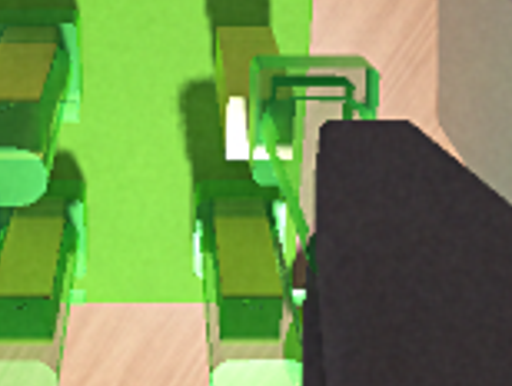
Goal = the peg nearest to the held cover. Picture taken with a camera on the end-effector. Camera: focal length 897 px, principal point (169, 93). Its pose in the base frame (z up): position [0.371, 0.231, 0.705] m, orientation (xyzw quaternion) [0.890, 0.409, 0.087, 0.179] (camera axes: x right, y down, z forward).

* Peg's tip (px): (260, 129)
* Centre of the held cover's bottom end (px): (306, 111)
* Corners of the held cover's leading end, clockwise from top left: (250, 54), (366, 55), (360, 166), (247, 166)
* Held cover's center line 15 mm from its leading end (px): (317, 130)
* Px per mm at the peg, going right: 4.3
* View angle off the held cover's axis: 18°
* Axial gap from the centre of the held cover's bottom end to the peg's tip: 2 mm
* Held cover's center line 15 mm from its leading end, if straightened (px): (316, 140)
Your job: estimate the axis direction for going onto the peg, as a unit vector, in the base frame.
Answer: [0.00, 0.00, -1.00]
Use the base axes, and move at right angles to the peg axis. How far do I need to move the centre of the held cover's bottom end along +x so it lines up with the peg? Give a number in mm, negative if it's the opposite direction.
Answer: -2
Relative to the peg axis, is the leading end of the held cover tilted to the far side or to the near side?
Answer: Far side
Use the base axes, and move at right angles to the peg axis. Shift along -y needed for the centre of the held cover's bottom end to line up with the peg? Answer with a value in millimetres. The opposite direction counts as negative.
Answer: 11
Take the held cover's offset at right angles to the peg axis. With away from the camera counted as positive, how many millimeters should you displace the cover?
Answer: 2 mm
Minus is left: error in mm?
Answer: 11 mm
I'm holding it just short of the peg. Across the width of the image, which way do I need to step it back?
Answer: To the left.
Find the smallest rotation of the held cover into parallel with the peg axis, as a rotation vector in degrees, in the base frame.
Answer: [6, 7, 0]
